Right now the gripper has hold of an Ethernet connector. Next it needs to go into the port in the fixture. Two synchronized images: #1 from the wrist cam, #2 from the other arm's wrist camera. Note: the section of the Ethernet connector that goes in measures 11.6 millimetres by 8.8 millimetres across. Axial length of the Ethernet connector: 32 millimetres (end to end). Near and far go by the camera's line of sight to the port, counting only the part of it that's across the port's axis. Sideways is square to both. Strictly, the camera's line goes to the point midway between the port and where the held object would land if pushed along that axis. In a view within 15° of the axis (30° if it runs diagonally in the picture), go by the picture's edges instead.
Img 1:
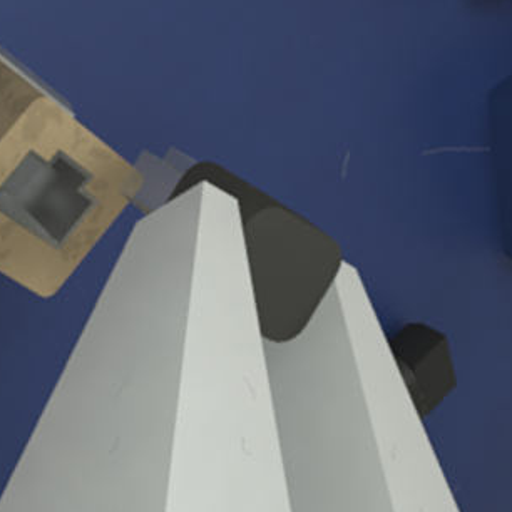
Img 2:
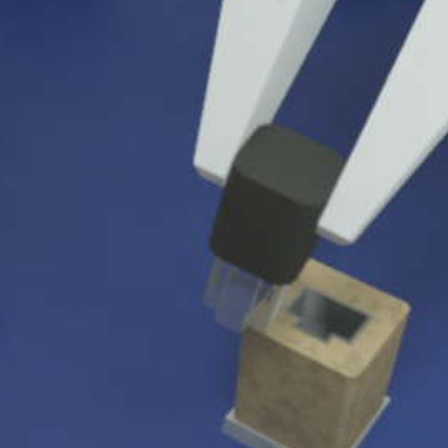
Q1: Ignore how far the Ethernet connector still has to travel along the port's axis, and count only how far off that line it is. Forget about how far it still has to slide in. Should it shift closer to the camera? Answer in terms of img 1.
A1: Yes
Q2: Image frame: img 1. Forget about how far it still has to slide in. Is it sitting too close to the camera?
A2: No
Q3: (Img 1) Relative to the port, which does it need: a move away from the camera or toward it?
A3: toward
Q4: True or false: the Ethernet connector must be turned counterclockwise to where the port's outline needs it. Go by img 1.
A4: False
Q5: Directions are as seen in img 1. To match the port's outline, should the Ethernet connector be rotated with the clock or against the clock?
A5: with
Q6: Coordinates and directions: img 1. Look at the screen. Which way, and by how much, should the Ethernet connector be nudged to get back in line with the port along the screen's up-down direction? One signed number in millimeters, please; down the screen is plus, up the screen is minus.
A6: +11.8 mm
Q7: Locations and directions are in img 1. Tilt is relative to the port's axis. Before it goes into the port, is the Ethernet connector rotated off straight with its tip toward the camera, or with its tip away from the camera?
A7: It's rotated with its tip away from the camera.
